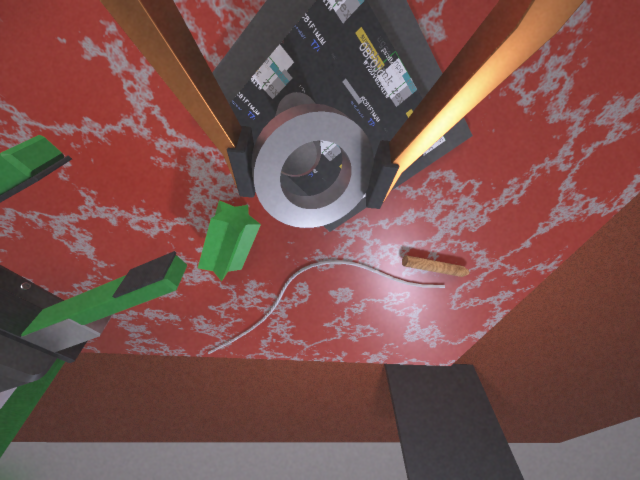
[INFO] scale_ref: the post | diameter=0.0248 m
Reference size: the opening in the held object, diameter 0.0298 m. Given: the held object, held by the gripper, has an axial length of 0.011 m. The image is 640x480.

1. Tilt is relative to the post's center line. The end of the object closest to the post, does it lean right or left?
It leans left.
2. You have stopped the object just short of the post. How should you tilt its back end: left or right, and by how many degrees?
Left, 14.3°
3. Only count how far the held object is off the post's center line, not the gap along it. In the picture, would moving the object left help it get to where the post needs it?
Yes
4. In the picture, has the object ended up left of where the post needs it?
No
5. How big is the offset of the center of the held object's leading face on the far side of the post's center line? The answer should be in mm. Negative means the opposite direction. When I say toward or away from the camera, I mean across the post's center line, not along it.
1.3
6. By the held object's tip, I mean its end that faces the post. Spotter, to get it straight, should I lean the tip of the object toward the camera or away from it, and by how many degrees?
Toward the camera, 3.0°
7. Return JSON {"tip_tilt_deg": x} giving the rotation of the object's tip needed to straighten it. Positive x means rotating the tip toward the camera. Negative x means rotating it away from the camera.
{"tip_tilt_deg": 3.0}
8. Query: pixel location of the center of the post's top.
(293, 154)
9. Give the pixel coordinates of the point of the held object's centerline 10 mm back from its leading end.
(316, 176)
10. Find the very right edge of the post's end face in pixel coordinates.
(316, 155)
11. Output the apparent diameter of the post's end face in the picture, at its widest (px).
47
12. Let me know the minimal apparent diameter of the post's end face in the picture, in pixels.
43
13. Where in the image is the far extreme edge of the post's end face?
(293, 174)
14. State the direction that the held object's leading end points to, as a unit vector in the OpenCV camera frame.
[-0.28, -0.62, 0.73]
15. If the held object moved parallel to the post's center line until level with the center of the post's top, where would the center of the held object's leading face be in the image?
(309, 157)
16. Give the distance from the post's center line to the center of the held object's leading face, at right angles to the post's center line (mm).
7.4
